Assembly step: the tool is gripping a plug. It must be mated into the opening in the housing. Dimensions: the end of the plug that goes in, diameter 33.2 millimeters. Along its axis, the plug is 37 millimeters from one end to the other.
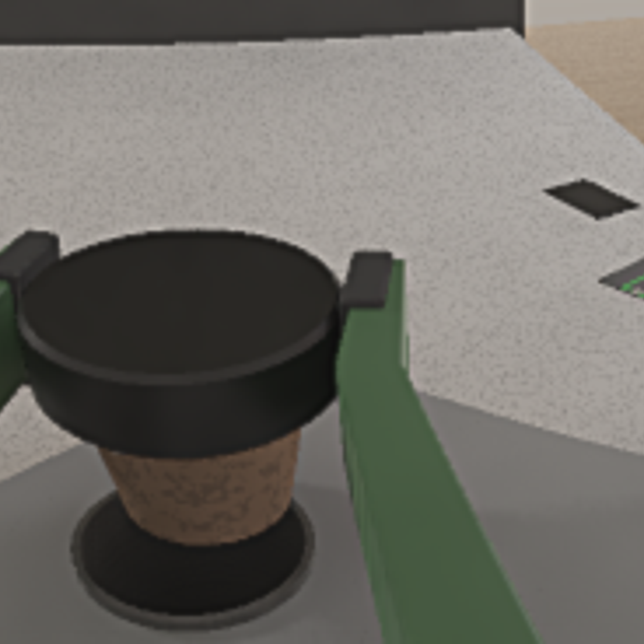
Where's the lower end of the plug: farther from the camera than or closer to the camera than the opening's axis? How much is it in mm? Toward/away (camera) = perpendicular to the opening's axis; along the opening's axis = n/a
farther, 9 mm
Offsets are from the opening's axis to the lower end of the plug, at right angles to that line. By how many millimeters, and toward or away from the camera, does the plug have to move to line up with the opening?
9 mm toward the camera.
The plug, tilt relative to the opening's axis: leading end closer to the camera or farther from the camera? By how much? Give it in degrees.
farther, 1°
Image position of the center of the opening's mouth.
(191, 540)
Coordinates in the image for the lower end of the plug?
(207, 491)
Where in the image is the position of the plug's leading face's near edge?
(218, 543)
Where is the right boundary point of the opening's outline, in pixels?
(303, 526)
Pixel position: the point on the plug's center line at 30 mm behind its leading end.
(184, 334)
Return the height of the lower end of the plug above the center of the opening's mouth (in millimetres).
2 mm
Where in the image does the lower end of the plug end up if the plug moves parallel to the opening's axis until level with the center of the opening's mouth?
(209, 502)
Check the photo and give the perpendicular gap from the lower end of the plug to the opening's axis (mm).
10 mm
